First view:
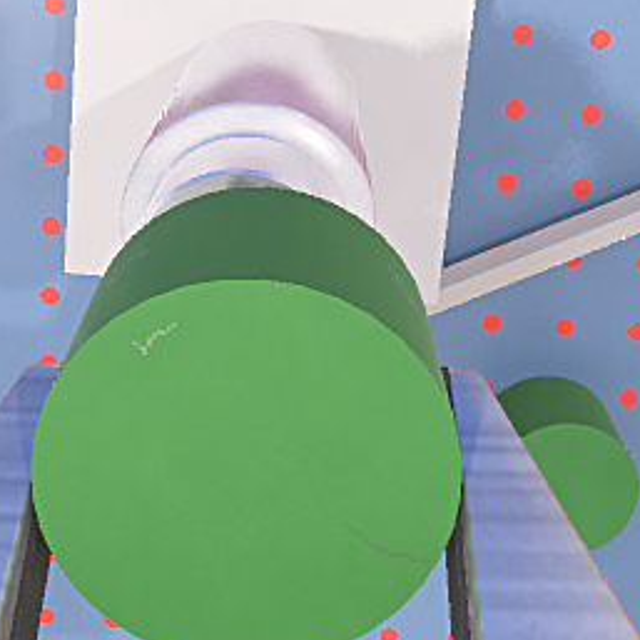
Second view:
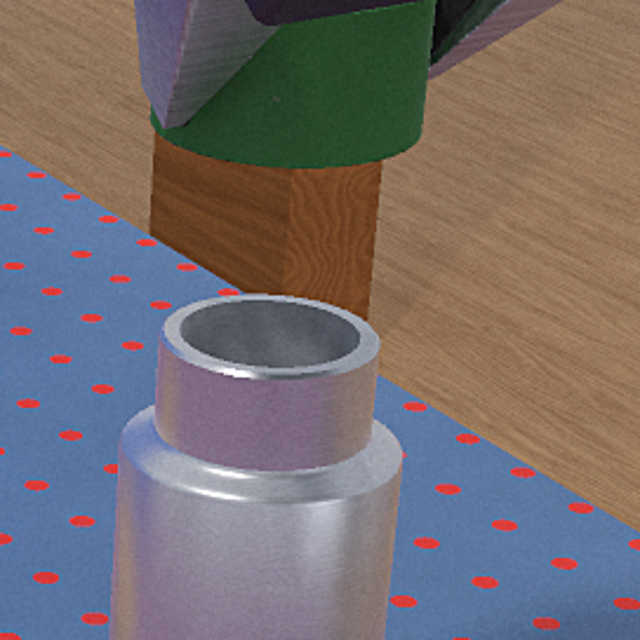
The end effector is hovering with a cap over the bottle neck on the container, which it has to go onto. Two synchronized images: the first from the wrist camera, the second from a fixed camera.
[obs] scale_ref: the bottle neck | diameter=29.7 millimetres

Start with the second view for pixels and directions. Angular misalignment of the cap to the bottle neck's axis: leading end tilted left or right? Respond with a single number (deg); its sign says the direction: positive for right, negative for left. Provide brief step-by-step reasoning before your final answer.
Leading end at [284, 125]
10 mm back along its center line: [291, 52]
If it were straight, that would be at [290, 52]
The difference has a component of 0.4 px right
At about 7.7 px/mm, that's 0.4 / 7.7 = 0.1 mm
Its tail end leans asin(0.1 / 10) = 1° that way, so its leading end points left
=> -1
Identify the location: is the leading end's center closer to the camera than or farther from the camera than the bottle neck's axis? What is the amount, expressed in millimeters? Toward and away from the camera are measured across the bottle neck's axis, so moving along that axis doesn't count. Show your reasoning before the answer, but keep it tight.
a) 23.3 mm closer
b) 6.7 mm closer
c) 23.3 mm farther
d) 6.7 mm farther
The second view: leading end at [284, 125], bottle neck at [269, 333]
The first view: leading end at [258, 348], bottle neck at [239, 276]
Let g be the gap along the axis, d the offset away from the second view's camera, and s the offset to the right in the second view
s ≈ -0.1 mm
In the second view it looks 27.6 mm out along the axis: 0.93 g + 0.37 d = 27.6
In the first view it looks 6.9 mm out along the axis: 0.45 g - 0.78 d + 0.44 s = 6.9
Solving: g = 27.0 mm, d = 6.7 mm
=> d
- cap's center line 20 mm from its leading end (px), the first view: [246, 477]
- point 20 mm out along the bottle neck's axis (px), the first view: [226, 357]
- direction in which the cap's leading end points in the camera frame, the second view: [0.00, 0.88, 0.47]
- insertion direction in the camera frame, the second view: [0.01, 0.88, 0.47]
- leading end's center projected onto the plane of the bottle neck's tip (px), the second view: [270, 314]
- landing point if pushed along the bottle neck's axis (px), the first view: [269, 238]
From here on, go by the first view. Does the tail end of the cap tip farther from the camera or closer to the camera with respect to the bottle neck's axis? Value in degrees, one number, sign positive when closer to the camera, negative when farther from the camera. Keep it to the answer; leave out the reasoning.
0
